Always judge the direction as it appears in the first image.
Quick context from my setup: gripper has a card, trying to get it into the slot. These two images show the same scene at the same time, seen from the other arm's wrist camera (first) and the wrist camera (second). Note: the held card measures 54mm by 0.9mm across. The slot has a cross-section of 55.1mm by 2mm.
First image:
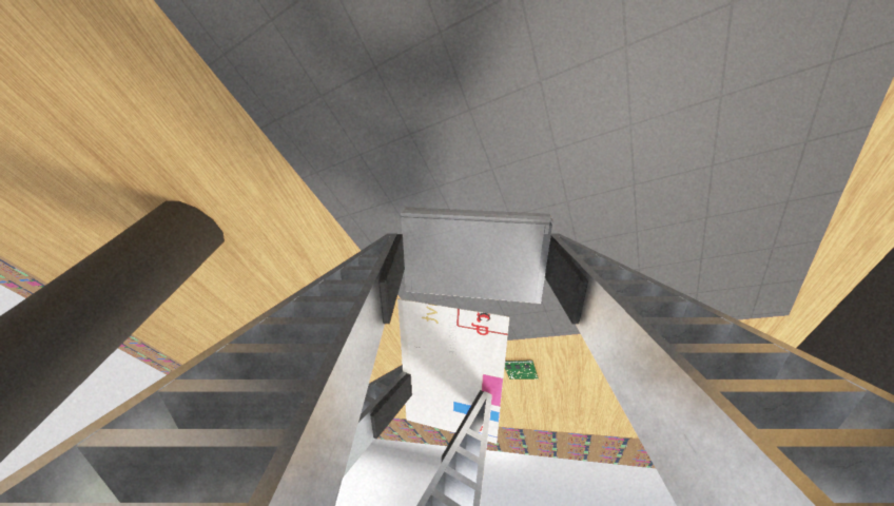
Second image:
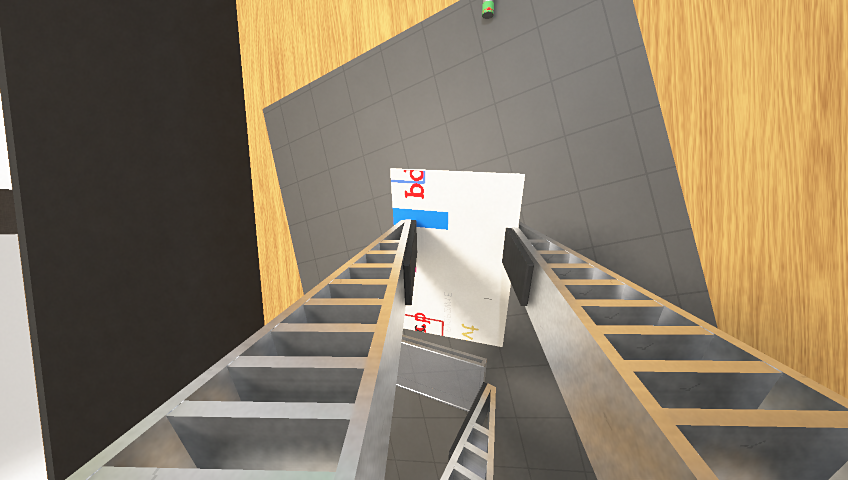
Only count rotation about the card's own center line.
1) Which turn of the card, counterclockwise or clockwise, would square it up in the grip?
clockwise
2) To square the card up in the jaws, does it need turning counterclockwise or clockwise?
clockwise
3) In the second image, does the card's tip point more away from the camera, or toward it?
away
